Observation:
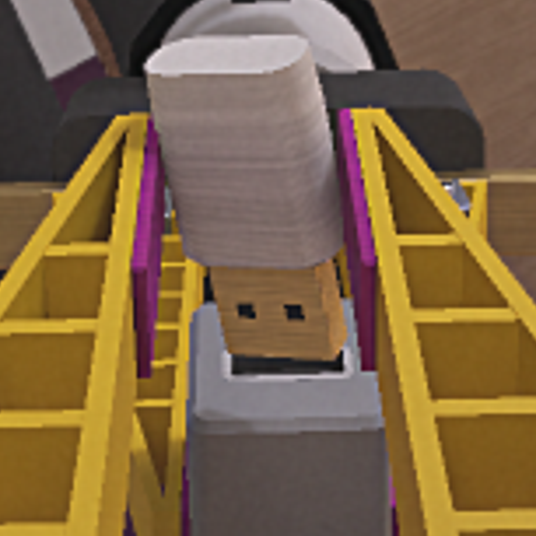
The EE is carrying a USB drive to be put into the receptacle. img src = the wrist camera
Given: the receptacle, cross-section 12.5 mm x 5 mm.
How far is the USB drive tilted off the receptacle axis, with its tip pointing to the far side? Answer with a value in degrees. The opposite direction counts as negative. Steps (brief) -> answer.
If it were straight, the USB drive would be seen about 59° from end-on
It's seen about 57° from end-on
Its tail end leans 59 - 57 = 2° to the near side, so its tip points to the far side
Answer: +2
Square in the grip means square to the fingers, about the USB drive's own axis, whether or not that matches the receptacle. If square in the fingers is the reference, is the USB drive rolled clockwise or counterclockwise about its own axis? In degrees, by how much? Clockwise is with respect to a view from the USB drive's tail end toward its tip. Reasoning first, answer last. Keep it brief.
Across its tip, its midline runs from (234, 343) to (342, 349)
Square in the fingers, that would run from (230, 355) to (345, 336)
So it's rolled about 22° clockwise
Answer: 22 degrees clockwise
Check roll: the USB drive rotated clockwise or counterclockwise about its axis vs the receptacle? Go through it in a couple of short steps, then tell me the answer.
Across its tip, its midline runs from (234, 343) to (342, 349)
Matched to the receptacle, that would run from (230, 355) to (345, 336)
So it's rolled about 22° clockwise
Answer: clockwise
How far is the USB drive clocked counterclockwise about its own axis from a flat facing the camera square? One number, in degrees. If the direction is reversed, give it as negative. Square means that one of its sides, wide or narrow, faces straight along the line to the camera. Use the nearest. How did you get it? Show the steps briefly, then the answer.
Across its tip, its midline runs from (234, 343) to (342, 349)
Square to the camera, that would run from (230, 358) to (344, 333)
So it's rolled about 27° clockwise
Answer: -27
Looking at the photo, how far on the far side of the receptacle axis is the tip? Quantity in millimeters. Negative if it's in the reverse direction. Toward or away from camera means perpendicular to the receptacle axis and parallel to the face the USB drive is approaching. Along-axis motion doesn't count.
-10.3
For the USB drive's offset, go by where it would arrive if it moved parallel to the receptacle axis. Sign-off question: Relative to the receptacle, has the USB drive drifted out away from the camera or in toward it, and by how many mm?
In toward the camera, 10.3 mm
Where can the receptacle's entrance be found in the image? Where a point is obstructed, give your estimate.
(287, 362)
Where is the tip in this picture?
(287, 346)
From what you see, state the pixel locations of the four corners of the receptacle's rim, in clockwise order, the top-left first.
(230, 352), (342, 349), (345, 373), (230, 376)
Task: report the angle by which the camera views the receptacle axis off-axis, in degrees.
58
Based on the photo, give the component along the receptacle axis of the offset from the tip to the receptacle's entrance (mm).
8.4
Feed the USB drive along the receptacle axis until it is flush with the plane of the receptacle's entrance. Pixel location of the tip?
(289, 415)
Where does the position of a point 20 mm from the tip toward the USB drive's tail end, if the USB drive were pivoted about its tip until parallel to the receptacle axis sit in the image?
(284, 170)
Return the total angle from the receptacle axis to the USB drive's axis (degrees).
9
